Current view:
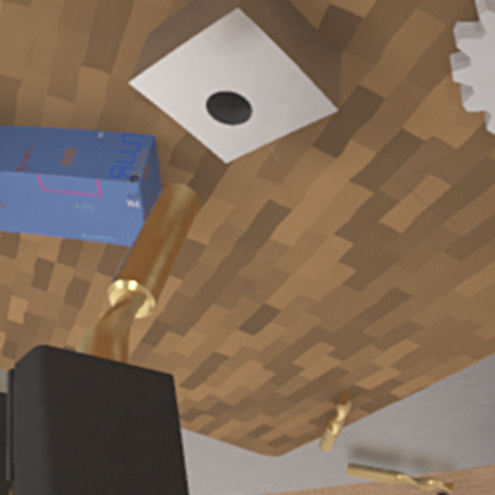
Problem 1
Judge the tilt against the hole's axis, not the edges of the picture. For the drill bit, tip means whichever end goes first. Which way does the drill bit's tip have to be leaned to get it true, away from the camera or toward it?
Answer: Toward

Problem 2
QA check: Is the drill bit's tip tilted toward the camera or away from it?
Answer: The tip is tilted 15° away from the camera.

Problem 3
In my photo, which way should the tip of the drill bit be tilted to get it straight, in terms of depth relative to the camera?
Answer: Toward the camera

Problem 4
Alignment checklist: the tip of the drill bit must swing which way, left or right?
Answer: left

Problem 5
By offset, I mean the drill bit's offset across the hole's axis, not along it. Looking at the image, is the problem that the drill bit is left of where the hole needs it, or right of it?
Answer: It's left of it.

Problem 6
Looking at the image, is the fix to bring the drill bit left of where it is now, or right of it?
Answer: The fix is to bring it right.
